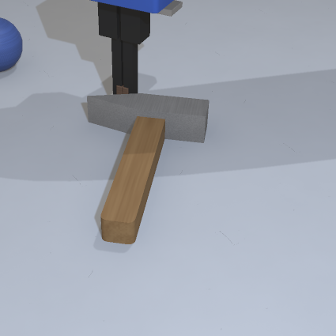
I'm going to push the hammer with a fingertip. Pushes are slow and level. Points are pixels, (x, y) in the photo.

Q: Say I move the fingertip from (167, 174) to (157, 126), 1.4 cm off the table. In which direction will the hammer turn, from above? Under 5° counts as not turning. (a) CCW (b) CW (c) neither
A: b
